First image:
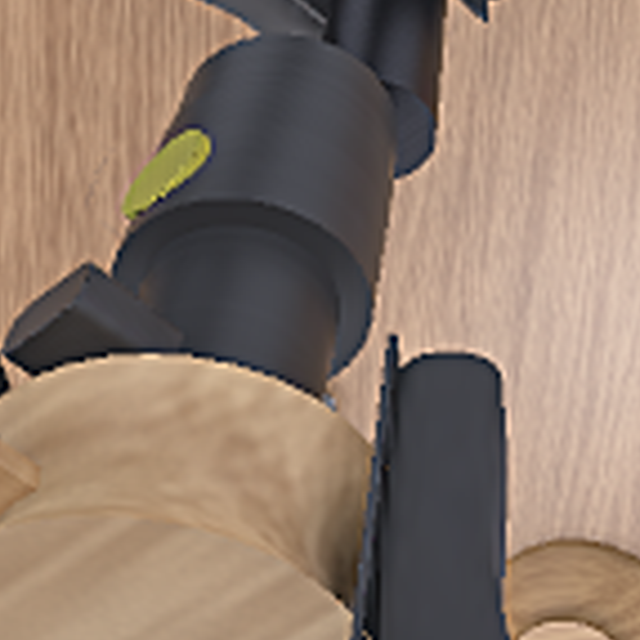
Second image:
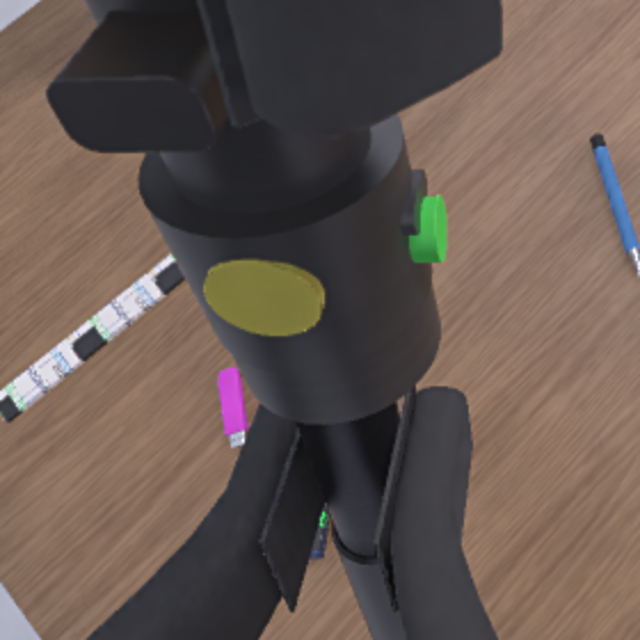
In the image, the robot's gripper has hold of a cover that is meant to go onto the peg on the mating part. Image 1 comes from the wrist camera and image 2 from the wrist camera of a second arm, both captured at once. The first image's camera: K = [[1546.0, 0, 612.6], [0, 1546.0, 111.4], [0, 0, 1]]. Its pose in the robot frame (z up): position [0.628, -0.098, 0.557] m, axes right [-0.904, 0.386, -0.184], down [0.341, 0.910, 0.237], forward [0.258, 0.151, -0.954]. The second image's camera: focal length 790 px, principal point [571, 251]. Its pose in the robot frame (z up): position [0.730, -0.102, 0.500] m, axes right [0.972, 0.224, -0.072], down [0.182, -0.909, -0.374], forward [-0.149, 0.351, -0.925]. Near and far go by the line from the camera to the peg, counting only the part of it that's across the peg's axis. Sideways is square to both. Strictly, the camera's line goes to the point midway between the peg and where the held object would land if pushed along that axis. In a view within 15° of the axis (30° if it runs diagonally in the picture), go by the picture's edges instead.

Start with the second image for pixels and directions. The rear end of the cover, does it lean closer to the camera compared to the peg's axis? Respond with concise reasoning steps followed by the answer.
If it were straight, the cover would be seen about 44° from end-on
It's seen about 41° from end-on
Its rear end leans 44 - 41 = 3° closer to the camera, so its leading end points farther from the camera
So: yes
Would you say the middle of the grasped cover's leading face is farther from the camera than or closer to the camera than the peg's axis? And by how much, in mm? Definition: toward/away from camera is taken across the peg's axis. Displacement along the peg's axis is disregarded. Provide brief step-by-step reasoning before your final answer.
The second image: leading end at [344, 342], peg at [315, 306]
The first image: leading end at [290, 125], peg at [371, 132]
Let g be the gap along the axis, d the offset away from the second image's camera, and s the offset to the right in the second image
s ≈ 1.9 mm
In the second image it looks -4.6 mm out along the axis: 0.73 g + 0.68 d - 0.01 s = -4.6
In the first image it looks -7.8 mm across the axis (right is positive): 0.96 d - 0.27 s = -7.8
Solving: g = 0.8 mm, d = -7.6 mm
So: closer, 7.6 mm
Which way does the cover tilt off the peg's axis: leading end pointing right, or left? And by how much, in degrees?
right, 3 degrees
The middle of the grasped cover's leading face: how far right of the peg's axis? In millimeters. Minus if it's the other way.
1.9
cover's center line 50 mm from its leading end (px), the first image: [180, 524]
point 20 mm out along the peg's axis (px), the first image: [353, 272]
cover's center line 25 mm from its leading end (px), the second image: [278, 160]
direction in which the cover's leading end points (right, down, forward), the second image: [0.02, 0.70, 0.71]
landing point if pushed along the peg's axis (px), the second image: [346, 347]
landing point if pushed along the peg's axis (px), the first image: [291, 120]
